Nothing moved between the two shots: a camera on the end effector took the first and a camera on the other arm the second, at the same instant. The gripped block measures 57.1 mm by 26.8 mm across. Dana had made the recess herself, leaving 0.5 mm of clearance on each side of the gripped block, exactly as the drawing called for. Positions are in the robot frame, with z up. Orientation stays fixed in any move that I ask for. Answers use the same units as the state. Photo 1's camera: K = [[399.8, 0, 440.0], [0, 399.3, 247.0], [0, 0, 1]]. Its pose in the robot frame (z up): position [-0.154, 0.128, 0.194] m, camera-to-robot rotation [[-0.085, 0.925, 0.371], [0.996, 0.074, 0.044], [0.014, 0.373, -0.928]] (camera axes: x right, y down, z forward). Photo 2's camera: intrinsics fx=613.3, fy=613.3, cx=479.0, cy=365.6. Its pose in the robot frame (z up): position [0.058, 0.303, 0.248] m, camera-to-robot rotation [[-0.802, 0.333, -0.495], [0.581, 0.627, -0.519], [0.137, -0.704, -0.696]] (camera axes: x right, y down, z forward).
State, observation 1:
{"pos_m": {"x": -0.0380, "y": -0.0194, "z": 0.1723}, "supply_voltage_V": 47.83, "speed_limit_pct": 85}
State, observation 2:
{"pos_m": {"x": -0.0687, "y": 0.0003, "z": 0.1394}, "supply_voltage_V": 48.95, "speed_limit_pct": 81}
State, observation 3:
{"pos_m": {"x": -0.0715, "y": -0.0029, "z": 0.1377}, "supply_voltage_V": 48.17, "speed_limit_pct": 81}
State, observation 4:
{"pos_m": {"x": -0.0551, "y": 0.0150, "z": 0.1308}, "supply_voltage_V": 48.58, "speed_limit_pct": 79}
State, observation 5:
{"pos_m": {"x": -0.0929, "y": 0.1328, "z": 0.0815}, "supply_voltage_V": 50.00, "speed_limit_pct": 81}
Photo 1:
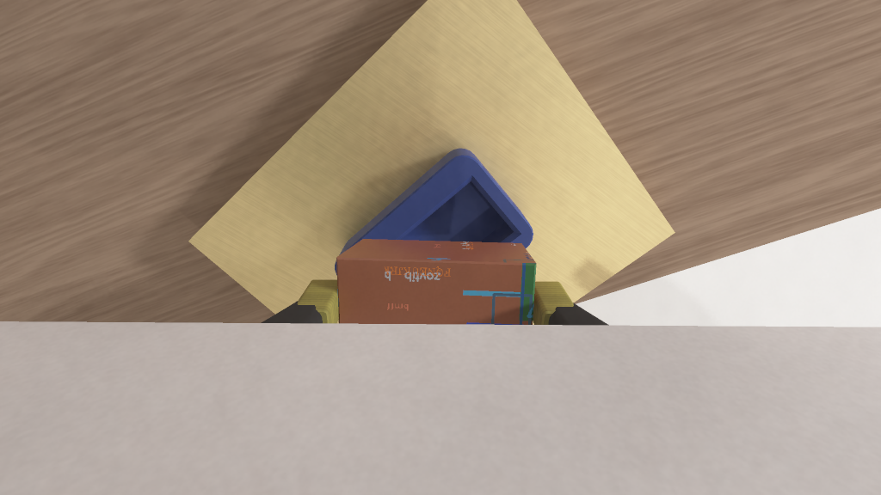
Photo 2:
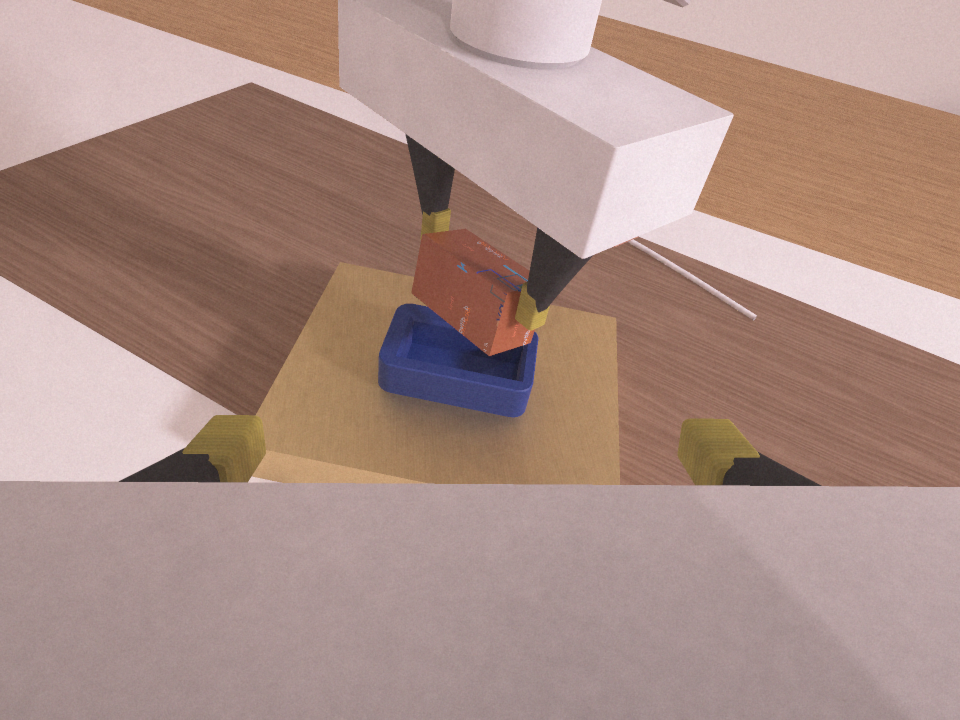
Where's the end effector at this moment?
{"x": -0.0929, "y": 0.1328, "z": 0.0815}
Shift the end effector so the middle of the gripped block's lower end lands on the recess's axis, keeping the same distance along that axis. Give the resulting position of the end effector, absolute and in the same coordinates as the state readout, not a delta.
{"x": -0.0938, "y": 0.1319, "z": 0.0815}
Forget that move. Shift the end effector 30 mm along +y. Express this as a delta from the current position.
{"x": 0.0000, "y": 0.0300, "z": 0.0000}
